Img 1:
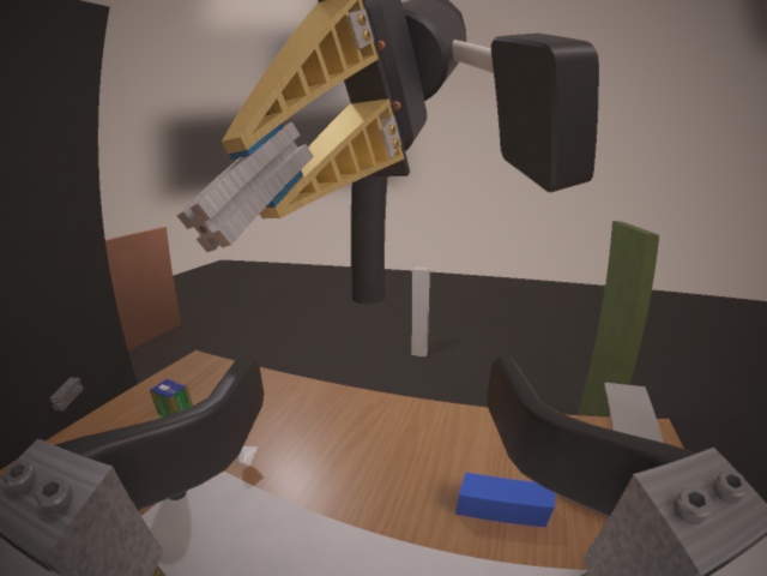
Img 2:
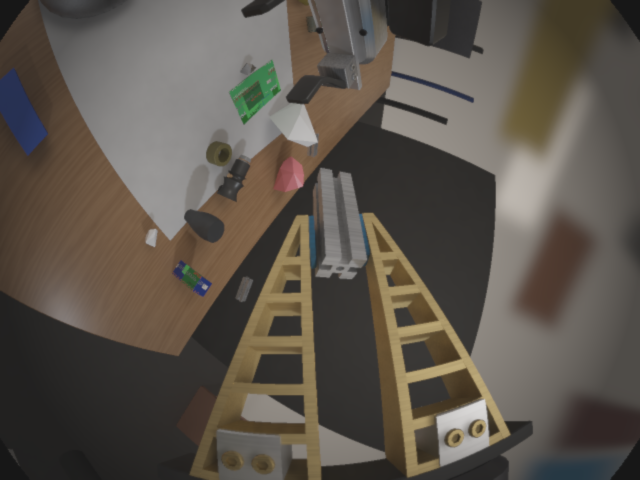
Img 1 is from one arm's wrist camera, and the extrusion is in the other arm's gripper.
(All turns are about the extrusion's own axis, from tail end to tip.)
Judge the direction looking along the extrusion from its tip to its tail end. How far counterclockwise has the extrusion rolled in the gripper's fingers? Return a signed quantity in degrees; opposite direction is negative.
+14.0
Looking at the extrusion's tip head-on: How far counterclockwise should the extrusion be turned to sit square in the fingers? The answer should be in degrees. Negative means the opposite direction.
-14.0
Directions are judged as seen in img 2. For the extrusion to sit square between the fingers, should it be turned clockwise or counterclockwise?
counterclockwise
